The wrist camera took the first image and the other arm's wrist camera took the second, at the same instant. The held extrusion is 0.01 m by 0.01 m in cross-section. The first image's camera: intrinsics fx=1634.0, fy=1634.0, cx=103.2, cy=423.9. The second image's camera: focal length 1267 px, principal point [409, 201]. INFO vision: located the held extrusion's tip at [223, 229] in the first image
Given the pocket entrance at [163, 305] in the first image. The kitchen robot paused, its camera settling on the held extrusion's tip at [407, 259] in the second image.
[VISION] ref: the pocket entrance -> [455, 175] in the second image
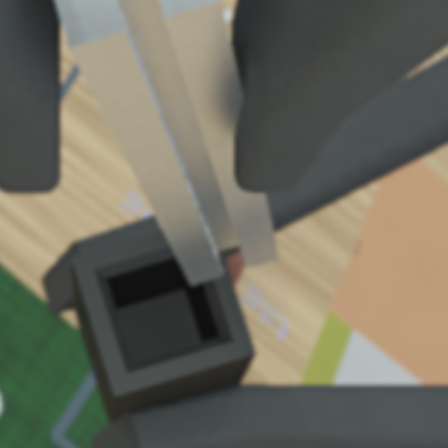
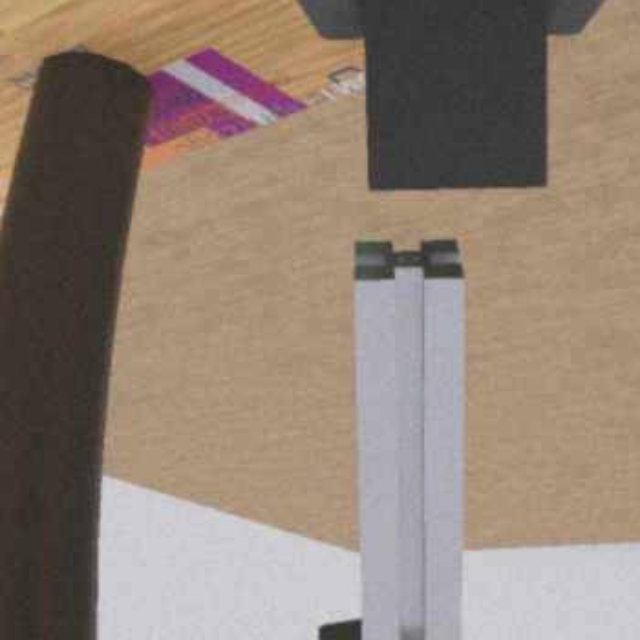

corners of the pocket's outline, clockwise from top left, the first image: [105, 275], [193, 249], [221, 335], [133, 361]
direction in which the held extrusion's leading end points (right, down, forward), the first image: [0.15, 0.11, 0.98]
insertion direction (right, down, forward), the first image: [0.00, 0.15, 0.99]
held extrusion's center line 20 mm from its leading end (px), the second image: [408, 447]
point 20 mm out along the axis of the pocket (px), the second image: [457, 369]
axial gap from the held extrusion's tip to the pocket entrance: 6.6 mm
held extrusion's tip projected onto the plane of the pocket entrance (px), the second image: [406, 189]
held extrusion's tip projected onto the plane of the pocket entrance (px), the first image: [218, 244]

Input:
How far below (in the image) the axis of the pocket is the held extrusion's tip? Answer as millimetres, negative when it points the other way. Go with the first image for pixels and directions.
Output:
-7.0

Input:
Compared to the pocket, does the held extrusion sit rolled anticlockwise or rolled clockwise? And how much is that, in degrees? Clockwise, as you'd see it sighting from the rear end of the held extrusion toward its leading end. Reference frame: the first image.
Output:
2° clockwise

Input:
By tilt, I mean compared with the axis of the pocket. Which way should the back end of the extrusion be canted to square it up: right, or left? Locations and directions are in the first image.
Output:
It should be canted right.

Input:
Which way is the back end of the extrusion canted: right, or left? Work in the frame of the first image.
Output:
It's canted left.

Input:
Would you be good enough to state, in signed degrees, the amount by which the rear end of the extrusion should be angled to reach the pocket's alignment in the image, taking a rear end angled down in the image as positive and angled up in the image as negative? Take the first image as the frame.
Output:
-2°

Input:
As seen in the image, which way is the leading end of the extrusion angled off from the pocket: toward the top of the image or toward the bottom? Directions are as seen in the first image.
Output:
top

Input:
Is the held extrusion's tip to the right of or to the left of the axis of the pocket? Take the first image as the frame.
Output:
right

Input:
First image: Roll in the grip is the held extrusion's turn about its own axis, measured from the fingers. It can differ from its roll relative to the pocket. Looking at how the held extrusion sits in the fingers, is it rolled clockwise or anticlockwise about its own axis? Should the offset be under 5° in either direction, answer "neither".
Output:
anticlockwise

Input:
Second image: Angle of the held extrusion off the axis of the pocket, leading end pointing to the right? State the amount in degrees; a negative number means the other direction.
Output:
1
